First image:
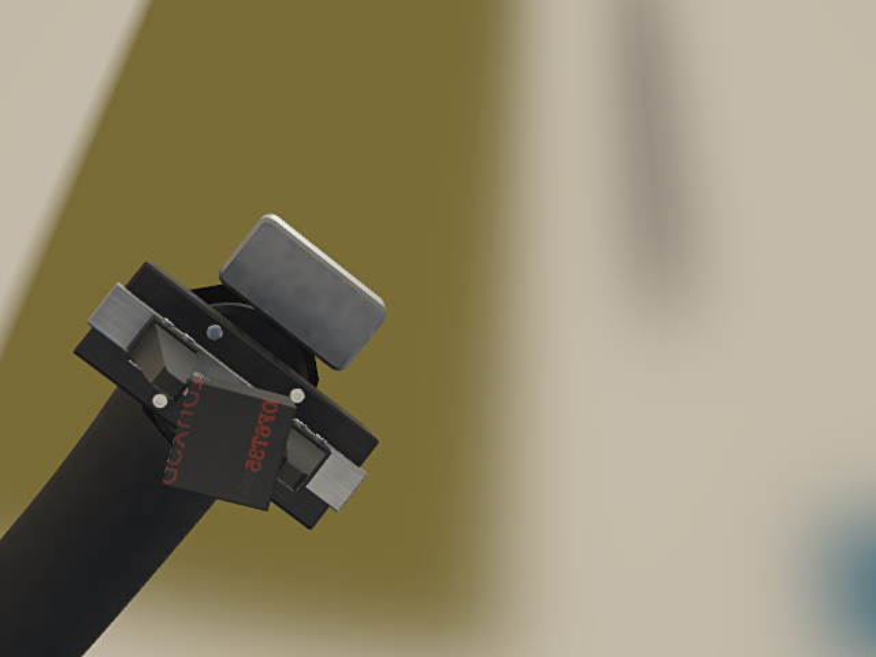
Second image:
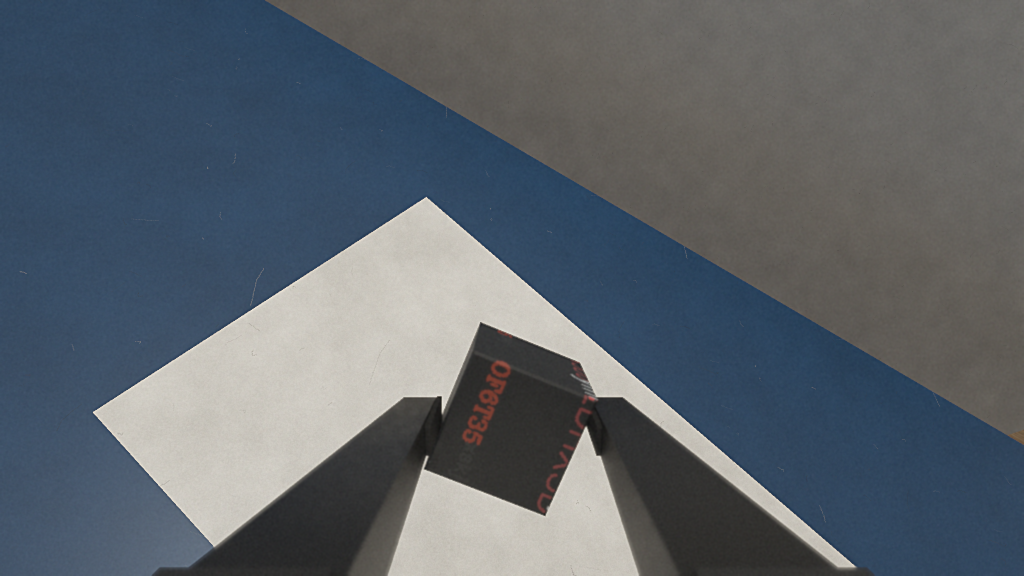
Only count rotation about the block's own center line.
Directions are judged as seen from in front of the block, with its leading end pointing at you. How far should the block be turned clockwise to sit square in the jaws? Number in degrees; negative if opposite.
22.6

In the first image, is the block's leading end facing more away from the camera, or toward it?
toward

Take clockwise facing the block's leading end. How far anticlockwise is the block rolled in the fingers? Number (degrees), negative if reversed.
22.6
